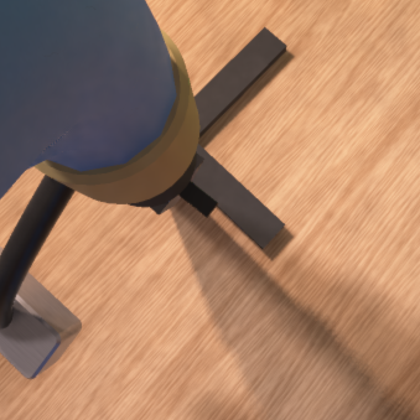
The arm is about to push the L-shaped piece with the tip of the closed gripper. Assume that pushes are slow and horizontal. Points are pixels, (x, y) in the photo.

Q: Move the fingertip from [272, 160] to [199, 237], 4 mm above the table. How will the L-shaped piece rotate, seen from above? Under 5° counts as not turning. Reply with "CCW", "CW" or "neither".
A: CW
